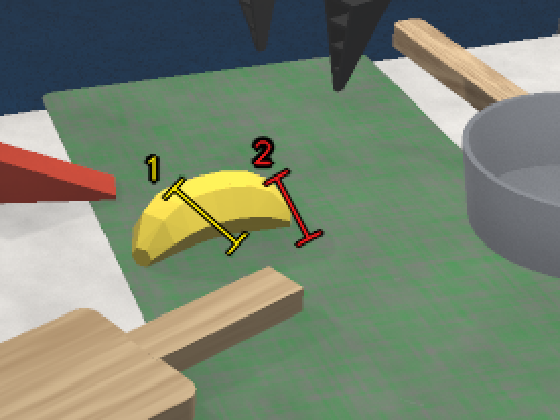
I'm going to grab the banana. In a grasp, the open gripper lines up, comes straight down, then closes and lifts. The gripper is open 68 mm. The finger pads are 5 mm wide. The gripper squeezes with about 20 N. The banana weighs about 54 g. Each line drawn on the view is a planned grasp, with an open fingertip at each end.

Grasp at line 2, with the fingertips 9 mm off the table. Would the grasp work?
No
